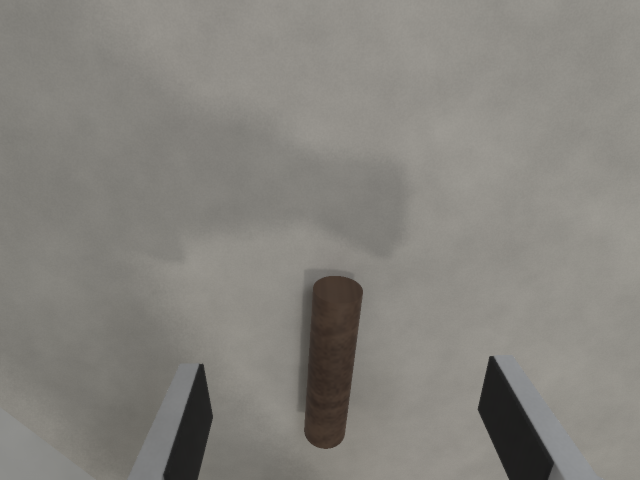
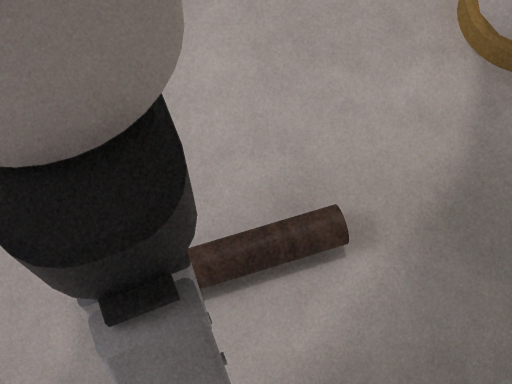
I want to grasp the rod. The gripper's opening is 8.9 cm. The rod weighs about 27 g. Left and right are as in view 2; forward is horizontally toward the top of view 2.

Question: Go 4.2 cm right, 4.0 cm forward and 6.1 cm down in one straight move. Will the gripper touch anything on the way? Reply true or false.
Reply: false
